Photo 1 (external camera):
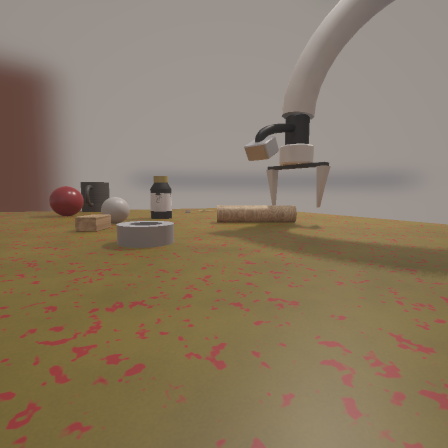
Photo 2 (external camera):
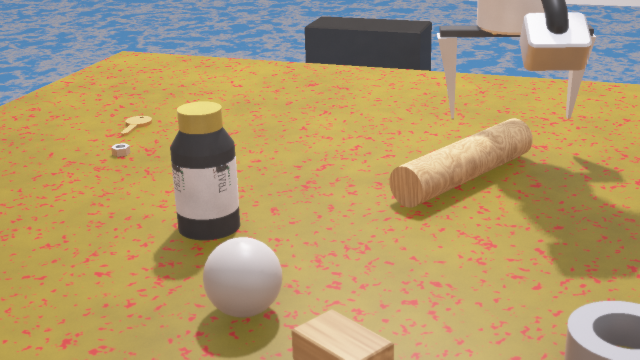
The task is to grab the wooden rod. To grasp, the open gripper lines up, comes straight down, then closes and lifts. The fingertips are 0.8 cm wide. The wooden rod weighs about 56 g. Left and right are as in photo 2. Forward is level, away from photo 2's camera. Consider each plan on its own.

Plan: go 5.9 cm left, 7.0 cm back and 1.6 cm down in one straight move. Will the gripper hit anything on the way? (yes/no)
no

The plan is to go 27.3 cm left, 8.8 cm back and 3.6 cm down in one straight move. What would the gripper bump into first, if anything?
The wooden rod

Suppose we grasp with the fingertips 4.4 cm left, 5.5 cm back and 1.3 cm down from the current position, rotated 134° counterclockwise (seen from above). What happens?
It's held firmly, and lifts cleanly.

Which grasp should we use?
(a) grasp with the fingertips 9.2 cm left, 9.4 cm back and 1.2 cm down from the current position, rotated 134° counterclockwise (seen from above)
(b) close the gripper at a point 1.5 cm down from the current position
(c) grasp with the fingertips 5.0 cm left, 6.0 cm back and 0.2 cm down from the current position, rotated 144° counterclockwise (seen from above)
(a)

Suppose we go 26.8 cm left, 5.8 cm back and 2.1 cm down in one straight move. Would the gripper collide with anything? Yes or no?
Yes

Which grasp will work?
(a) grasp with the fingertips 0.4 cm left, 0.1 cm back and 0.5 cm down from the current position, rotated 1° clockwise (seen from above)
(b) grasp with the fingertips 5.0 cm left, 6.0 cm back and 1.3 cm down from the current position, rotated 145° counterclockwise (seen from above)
(b)

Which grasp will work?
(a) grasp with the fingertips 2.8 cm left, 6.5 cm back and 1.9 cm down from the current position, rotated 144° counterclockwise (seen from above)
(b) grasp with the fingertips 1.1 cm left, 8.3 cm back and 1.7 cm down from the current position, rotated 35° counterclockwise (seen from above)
(a)

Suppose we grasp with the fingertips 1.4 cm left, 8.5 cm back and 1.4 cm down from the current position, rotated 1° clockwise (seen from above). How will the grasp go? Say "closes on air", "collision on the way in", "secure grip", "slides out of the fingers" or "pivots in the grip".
collision on the way in

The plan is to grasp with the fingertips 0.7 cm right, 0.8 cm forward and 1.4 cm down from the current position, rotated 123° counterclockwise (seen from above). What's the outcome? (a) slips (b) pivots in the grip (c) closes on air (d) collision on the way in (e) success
c

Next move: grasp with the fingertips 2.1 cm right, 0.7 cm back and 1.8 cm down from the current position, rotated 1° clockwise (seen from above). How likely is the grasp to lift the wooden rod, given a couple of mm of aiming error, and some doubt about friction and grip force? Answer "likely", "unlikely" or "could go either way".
unlikely
